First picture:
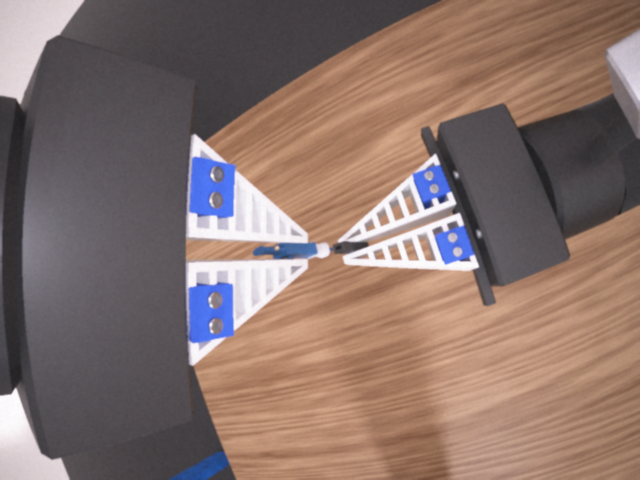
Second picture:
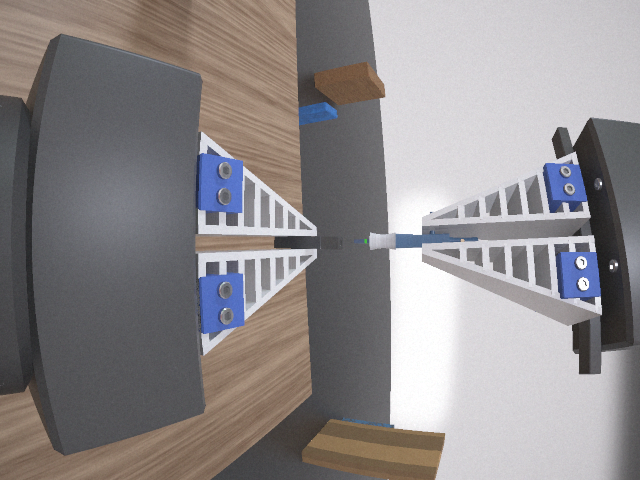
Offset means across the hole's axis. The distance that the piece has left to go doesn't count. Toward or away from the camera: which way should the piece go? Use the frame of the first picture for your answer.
Toward the camera
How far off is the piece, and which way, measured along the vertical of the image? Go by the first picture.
1.4 mm toward the bottom
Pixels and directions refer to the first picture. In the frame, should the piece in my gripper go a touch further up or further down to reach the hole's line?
up
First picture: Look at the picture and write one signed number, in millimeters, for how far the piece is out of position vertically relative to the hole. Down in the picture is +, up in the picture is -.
+1.4 mm
